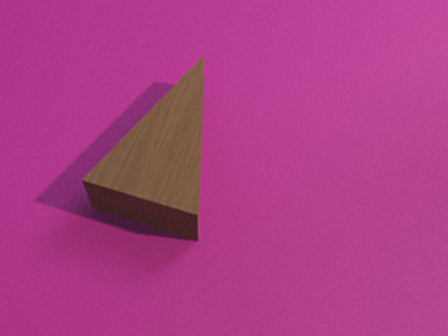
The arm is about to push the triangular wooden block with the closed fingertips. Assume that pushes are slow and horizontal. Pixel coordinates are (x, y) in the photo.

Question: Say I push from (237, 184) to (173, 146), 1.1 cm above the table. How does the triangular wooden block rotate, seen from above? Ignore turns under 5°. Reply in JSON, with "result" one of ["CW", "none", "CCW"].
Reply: {"result": "CCW"}
